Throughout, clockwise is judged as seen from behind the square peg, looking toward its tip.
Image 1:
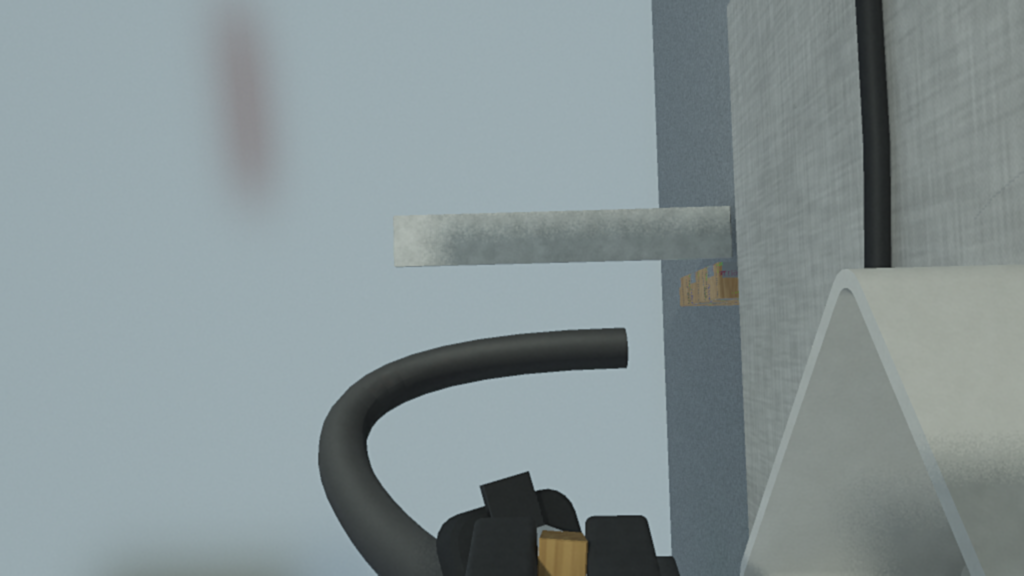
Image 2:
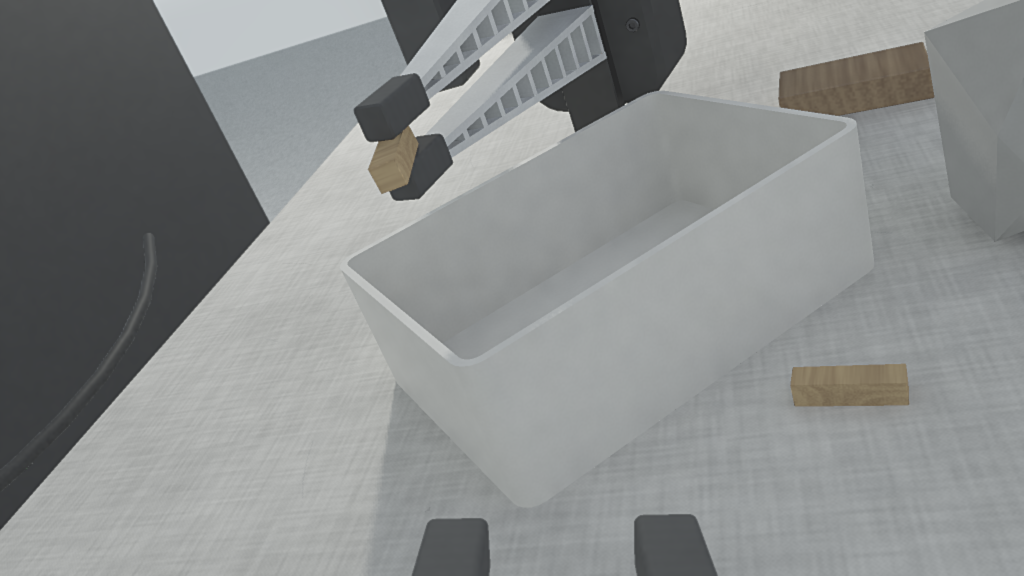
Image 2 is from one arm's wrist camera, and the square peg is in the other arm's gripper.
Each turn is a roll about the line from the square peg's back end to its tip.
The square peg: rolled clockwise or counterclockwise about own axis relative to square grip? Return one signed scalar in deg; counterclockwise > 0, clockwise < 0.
-5
